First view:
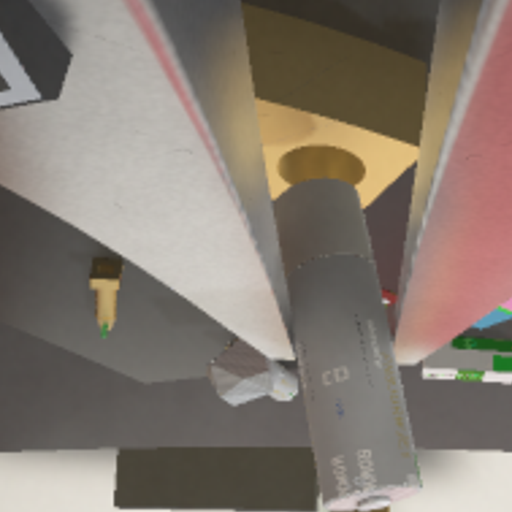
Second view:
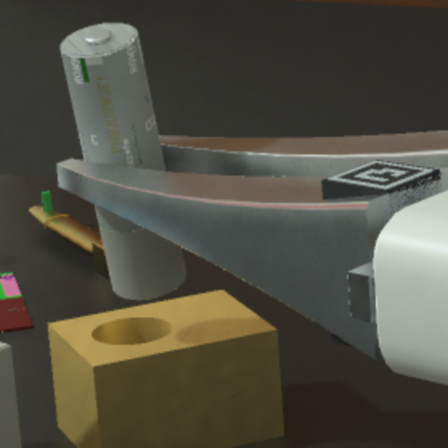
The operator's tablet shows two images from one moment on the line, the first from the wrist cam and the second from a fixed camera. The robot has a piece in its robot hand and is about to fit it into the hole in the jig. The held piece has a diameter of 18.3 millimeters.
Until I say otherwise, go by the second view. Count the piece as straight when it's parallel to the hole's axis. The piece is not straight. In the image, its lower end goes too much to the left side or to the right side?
right
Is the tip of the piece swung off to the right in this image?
Yes.
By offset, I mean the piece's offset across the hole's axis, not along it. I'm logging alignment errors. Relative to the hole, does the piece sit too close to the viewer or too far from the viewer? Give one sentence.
It sits too close to the viewer.
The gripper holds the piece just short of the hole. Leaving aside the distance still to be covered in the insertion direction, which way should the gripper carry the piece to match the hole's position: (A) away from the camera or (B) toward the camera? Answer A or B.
A
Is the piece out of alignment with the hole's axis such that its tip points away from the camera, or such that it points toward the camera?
away
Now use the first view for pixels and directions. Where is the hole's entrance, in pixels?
x=321, y=170
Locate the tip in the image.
x=316, y=203
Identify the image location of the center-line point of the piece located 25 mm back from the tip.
x=335, y=302
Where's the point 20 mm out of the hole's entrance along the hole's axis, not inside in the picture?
x=315, y=243
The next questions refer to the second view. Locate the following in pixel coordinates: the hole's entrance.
x=132, y=330
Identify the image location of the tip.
x=149, y=281
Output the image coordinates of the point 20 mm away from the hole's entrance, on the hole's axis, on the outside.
x=125, y=253
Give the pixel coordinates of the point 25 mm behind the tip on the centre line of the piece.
x=130, y=191
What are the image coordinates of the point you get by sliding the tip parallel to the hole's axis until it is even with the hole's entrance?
x=154, y=336
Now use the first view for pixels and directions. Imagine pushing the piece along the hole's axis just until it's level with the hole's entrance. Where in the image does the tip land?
x=320, y=150
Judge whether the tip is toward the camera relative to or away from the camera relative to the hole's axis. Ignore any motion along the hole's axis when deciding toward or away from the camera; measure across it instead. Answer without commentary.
toward
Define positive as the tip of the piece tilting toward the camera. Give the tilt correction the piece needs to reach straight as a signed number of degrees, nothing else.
5.5
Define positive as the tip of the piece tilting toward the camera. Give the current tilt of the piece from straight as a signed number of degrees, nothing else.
-5.5
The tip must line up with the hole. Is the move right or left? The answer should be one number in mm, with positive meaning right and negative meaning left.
0
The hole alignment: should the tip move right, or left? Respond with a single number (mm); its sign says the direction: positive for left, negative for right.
0
